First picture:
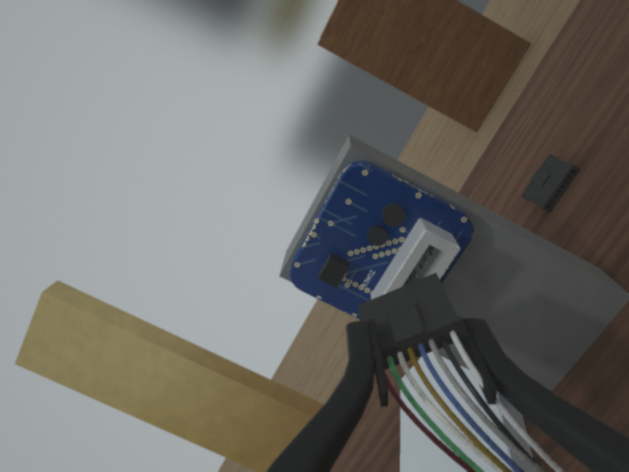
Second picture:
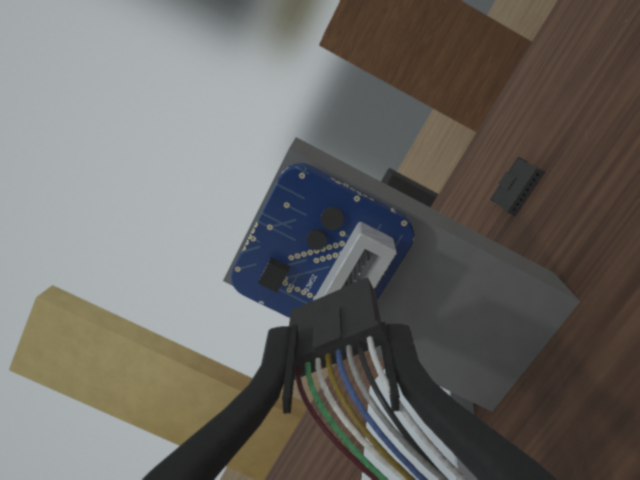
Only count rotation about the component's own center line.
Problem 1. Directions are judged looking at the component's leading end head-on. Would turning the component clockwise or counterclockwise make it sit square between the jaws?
Counterclockwise

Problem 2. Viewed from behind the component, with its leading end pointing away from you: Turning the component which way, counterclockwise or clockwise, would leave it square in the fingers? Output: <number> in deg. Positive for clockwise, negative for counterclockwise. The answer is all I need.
23.9

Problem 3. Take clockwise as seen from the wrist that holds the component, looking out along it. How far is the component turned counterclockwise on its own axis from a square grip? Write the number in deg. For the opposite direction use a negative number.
23.9

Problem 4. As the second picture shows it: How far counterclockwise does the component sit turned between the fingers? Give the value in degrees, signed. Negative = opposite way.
23.9
